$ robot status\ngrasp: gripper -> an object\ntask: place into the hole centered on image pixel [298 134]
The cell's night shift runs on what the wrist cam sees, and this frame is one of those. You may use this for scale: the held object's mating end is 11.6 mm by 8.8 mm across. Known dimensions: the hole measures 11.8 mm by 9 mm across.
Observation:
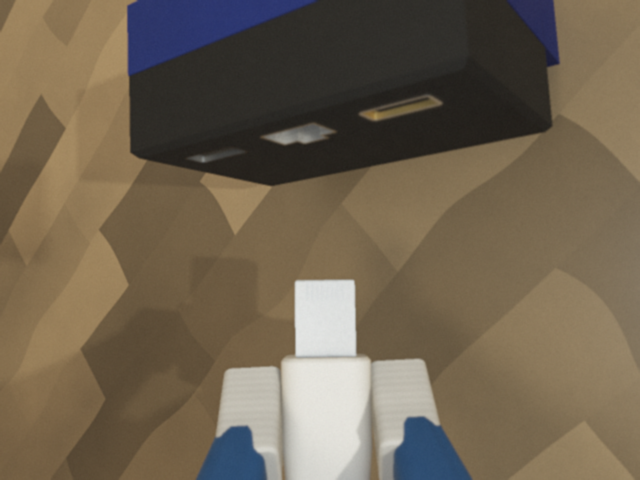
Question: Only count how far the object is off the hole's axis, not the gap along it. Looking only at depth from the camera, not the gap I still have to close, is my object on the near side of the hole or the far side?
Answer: It's on the far side.
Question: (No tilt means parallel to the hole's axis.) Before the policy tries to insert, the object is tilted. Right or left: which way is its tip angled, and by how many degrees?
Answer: Right, 2 degrees
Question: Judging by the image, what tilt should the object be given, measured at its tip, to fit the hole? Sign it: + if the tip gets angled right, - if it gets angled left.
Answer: -2°
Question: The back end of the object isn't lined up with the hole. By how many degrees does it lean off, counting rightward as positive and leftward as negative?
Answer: -2°
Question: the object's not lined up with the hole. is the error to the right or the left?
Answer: to the right
